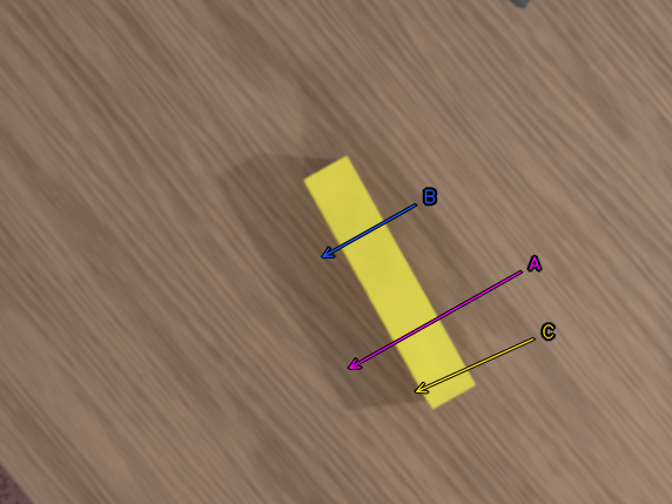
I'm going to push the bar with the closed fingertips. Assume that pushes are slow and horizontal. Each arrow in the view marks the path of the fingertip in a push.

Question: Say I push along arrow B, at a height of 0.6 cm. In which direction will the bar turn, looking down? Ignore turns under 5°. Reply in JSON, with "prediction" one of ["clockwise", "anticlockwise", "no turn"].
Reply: {"prediction": "anticlockwise"}

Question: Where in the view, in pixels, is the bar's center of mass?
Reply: (387, 281)

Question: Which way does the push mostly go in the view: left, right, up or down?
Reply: left

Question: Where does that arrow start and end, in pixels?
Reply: From (415, 205) to (323, 256)
